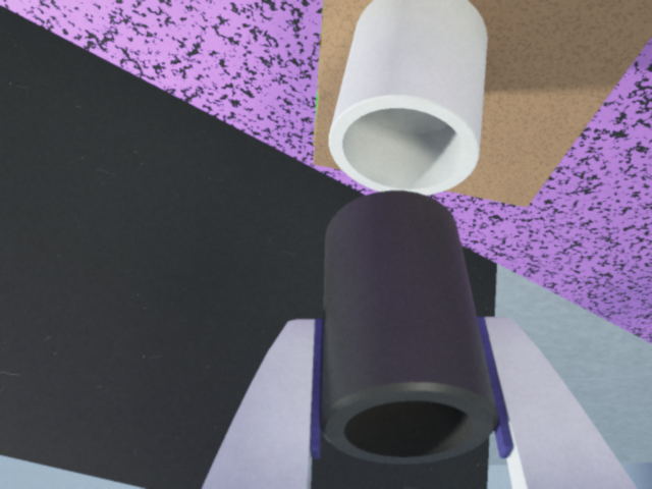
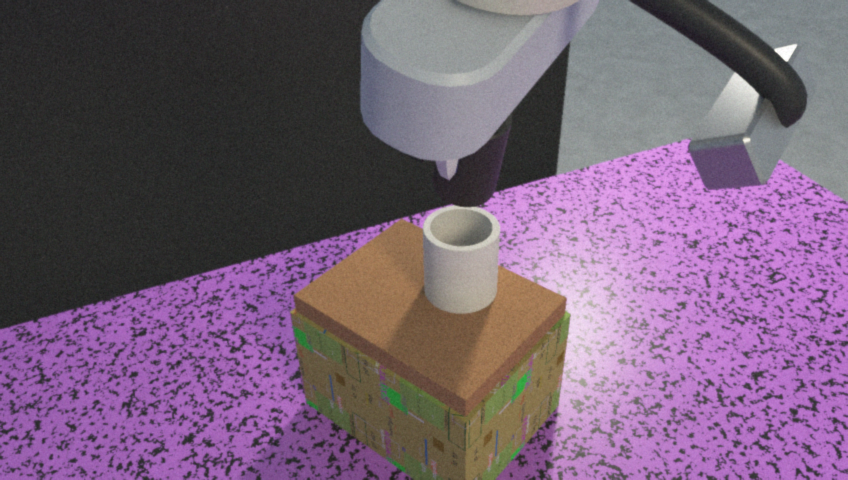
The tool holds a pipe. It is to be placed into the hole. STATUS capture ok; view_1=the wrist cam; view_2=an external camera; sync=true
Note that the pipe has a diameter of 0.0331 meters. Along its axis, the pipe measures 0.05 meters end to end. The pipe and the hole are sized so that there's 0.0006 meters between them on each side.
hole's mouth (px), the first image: [402, 152]
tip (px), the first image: [391, 240]
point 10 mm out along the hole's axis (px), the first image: [397, 180]
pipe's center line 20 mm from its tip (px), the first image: [396, 304]
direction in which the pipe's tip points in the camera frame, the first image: [0.01, -0.73, 0.68]
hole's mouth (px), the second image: [461, 226]
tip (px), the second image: [464, 182]
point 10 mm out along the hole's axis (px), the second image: [461, 212]
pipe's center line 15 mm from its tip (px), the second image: [467, 163]
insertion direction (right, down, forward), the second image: [0.02, 0.79, 0.61]
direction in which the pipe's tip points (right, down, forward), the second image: [-0.08, 0.59, 0.81]
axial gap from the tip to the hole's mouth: 30.1 mm
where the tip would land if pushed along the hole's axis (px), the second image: [463, 228]
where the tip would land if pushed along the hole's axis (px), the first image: [405, 148]
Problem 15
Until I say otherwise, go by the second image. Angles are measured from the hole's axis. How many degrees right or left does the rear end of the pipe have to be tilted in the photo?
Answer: 6° left.
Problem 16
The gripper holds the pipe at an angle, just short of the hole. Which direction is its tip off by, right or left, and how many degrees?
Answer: Left, 6 degrees
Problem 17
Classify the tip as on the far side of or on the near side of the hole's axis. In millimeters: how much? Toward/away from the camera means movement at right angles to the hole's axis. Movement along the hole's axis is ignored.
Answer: 1.7 mm to the near side
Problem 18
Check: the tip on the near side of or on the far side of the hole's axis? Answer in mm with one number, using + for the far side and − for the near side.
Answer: -1.7
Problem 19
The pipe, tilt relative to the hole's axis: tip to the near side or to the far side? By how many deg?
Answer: 16° to the far side
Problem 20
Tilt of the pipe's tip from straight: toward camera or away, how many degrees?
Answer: Away, 16°
